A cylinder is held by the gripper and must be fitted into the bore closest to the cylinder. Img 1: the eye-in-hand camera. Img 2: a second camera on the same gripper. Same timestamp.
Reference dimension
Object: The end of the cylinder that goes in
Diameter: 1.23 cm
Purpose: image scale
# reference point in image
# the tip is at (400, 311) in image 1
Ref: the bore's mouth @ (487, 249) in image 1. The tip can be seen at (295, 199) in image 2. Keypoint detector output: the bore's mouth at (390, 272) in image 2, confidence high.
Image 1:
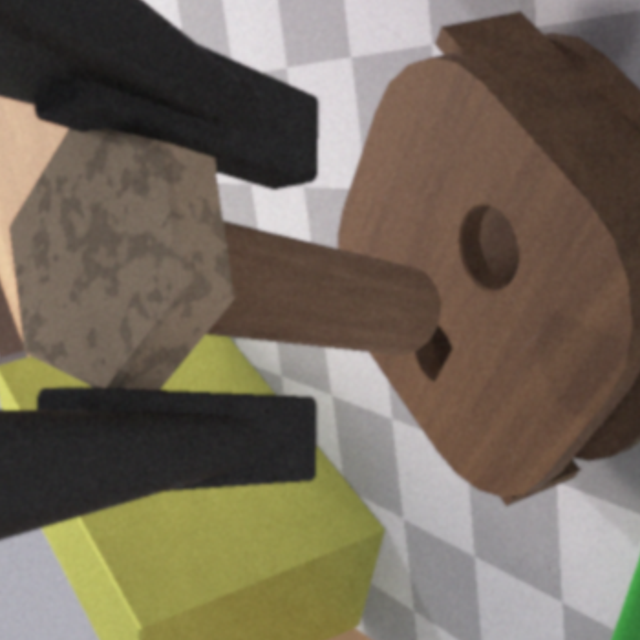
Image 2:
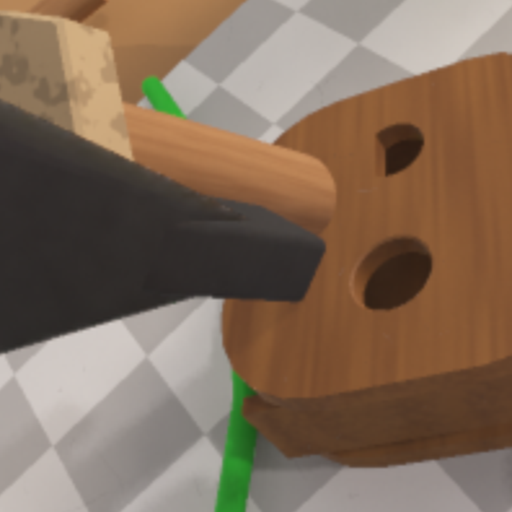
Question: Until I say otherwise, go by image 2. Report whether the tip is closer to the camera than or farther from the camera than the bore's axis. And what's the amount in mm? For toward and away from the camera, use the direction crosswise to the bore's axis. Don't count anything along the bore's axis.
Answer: farther, 3.2 mm
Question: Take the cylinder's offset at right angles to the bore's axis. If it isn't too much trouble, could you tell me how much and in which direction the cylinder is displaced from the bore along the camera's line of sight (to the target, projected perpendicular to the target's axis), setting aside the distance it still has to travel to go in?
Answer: 3.2 mm away from the camera
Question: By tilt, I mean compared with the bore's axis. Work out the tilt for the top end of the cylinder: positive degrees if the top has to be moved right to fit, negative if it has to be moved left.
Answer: +18°
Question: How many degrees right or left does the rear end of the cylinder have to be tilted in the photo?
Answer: 18° right.
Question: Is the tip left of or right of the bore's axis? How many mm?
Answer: left, 4.5 mm
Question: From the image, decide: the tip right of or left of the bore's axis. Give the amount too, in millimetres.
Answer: left, 4.5 mm
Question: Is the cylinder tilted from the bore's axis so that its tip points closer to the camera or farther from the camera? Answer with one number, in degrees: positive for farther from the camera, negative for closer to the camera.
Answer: +26
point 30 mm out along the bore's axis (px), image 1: (315, 300)
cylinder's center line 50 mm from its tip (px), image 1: (143, 265)
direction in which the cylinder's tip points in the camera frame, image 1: [0.65, -0.04, 0.75]
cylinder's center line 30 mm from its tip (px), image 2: (161, 170)
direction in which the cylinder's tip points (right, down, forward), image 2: [0.65, -0.04, 0.75]
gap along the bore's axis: 19.0 mm
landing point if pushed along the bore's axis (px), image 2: (356, 278)
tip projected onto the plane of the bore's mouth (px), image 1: (507, 277)
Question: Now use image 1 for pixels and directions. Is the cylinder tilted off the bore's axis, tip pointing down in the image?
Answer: yes
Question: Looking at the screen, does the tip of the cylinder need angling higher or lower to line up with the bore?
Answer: Higher
